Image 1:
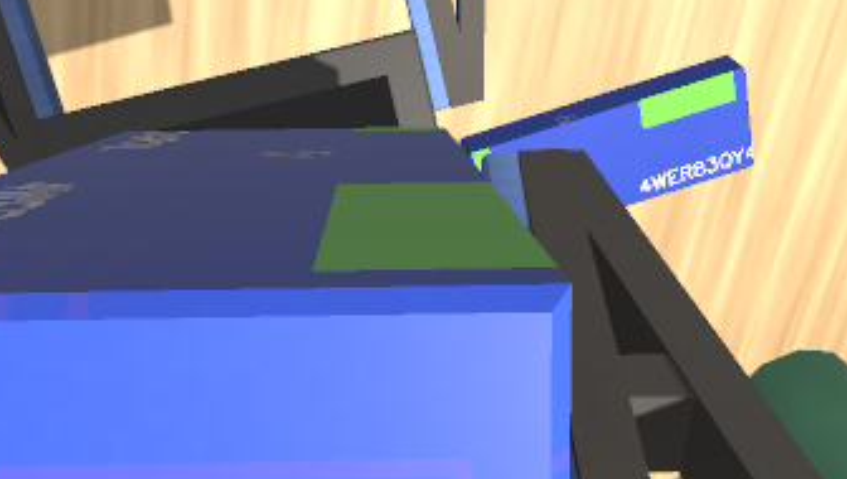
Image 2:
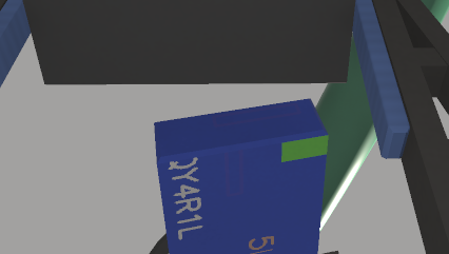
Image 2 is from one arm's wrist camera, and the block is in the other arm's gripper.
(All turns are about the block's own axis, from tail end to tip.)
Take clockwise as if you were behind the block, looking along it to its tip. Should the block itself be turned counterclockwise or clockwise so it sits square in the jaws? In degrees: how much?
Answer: 0°
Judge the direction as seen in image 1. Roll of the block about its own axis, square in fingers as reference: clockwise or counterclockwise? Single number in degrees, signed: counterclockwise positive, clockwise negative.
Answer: 0
